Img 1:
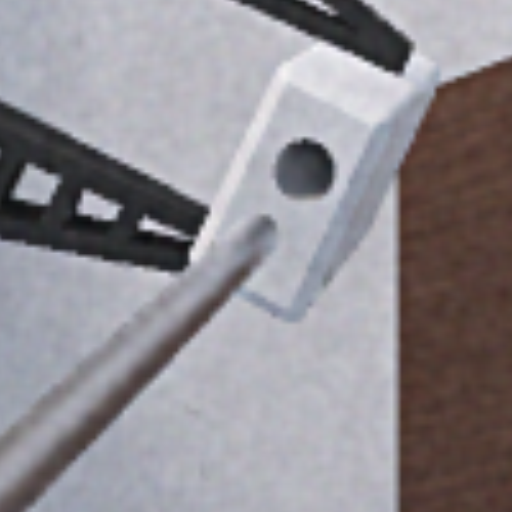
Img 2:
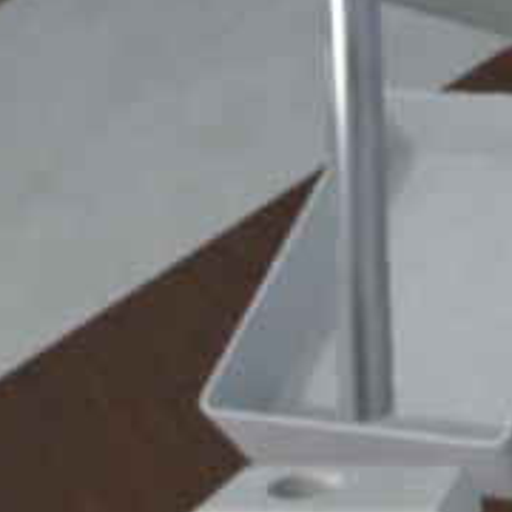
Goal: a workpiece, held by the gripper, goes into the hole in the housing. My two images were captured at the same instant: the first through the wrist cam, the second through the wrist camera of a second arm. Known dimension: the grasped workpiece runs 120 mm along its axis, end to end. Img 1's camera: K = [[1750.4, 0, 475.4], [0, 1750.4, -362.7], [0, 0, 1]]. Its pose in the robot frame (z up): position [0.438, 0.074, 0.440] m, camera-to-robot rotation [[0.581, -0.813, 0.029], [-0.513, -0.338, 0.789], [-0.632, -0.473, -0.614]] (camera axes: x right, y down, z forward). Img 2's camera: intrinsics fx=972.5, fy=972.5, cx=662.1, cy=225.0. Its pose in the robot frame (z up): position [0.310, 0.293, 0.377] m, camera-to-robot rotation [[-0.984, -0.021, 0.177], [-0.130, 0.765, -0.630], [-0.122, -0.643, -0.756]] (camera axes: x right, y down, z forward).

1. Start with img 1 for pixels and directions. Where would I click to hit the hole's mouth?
x=304, y=171

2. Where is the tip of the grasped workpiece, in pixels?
x=256, y=237

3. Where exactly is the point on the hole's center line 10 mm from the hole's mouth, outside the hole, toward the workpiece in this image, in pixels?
x=289, y=185

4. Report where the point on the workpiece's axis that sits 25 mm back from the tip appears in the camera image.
x=206, y=285

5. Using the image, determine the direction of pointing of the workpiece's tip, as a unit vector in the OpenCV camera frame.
[0.11, 0.11, 0.99]

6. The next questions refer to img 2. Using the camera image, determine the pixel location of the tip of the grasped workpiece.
x=367, y=413

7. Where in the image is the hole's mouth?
x=305, y=485

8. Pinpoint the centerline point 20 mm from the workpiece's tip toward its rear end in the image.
x=360, y=244

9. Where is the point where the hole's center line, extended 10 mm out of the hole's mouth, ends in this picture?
x=301, y=403

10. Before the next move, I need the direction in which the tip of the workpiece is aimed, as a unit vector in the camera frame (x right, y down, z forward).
[0.00, 0.99, 0.12]

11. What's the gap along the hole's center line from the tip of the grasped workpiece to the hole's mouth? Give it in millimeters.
9.1 mm

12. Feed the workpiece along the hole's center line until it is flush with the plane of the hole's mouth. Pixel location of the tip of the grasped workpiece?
x=369, y=488

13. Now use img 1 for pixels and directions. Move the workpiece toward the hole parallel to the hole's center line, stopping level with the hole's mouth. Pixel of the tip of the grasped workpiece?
x=272, y=222

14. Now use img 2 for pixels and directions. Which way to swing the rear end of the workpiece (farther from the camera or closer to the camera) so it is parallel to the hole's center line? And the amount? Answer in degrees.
0°

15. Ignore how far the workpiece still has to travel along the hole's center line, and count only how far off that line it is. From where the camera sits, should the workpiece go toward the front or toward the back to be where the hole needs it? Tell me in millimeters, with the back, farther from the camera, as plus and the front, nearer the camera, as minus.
+3.6 mm

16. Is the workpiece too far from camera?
No

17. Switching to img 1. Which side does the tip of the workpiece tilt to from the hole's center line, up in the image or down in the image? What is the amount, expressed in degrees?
0°

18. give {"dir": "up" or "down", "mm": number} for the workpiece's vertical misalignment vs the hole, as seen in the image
{"dir": "down", "mm": 6.8}

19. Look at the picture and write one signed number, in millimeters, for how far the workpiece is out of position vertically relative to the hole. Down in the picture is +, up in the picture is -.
+6.8 mm
